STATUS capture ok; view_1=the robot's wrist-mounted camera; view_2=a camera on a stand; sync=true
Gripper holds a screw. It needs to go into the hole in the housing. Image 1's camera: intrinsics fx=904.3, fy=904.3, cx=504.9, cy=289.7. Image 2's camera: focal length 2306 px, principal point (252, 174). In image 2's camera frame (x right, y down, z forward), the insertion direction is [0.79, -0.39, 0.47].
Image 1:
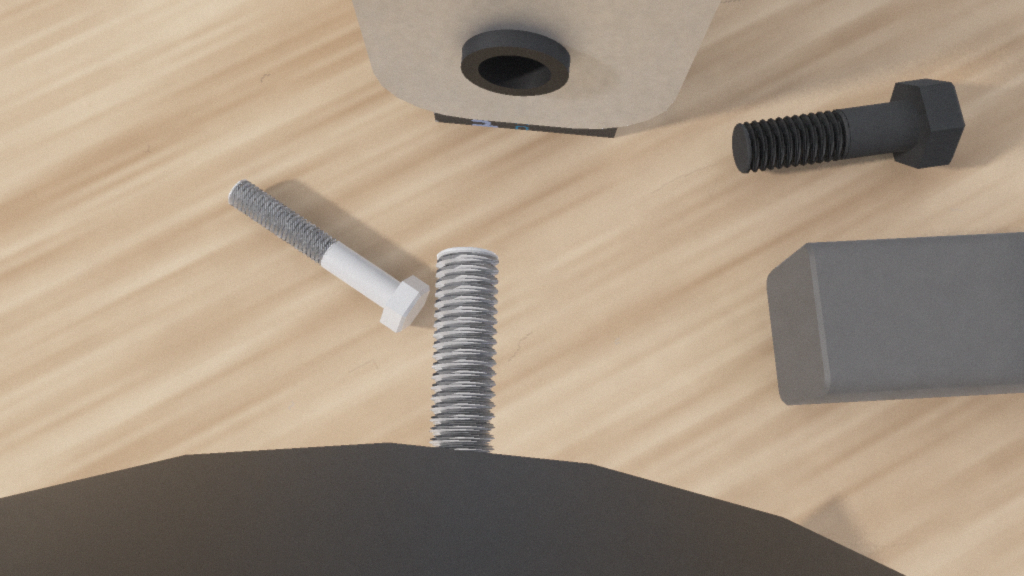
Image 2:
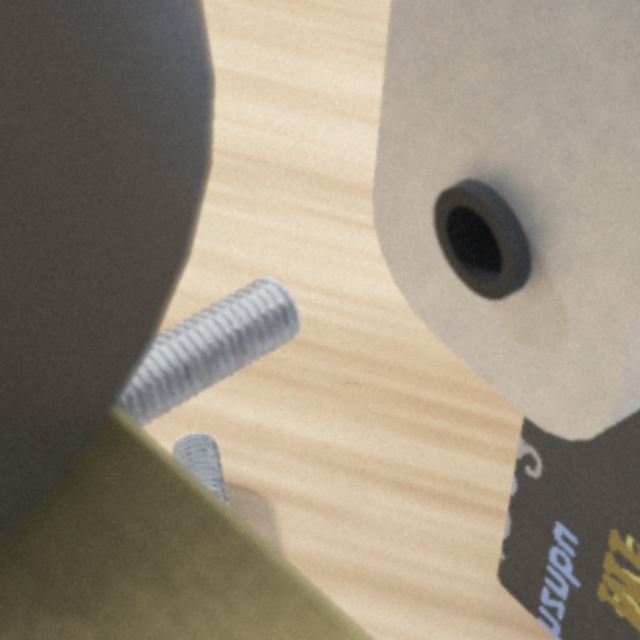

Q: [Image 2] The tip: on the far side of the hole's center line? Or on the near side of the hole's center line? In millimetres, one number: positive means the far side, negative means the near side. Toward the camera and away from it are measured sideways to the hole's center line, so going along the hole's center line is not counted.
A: 0

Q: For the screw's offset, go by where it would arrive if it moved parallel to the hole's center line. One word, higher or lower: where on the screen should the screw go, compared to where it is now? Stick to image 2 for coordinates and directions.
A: lower

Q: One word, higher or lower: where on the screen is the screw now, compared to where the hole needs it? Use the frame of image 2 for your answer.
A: higher

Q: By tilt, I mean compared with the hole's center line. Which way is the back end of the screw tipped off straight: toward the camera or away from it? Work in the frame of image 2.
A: The back end is tipped toward the camera.

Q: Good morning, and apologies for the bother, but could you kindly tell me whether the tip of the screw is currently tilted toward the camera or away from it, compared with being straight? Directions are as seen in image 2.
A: Away

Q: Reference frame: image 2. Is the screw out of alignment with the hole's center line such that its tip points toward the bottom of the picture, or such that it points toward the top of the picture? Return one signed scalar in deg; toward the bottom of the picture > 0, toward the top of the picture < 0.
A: -1.8

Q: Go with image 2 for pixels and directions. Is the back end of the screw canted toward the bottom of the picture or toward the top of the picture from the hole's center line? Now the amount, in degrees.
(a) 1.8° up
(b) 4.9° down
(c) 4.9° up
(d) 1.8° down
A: d
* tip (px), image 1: (467, 255)
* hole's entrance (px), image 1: (514, 72)
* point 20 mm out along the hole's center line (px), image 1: (495, 266)
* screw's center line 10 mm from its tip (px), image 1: (464, 361)
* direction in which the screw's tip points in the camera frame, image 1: [0.02, -0.97, 0.26]
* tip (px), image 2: (278, 307)
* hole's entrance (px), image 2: (473, 244)
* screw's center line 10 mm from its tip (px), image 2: (187, 359)
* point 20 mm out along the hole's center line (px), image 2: (293, 340)
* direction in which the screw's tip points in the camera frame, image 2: [0.75, -0.39, 0.54]
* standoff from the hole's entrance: 20 mm
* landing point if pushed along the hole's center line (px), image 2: (455, 214)
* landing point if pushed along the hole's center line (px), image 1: (488, 63)

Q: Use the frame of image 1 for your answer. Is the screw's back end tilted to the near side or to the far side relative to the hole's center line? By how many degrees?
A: 2.7° to the near side

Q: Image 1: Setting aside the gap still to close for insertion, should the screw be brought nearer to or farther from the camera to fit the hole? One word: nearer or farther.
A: farther

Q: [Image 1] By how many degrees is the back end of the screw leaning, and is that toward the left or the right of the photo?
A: 4.0°, toward the right.
